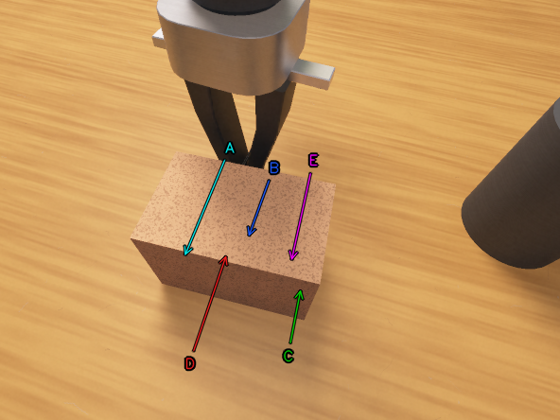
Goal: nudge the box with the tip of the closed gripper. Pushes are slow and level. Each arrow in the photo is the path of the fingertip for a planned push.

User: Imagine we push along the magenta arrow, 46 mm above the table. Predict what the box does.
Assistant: It slides, and turns clockwise by about 45° (seen from above).
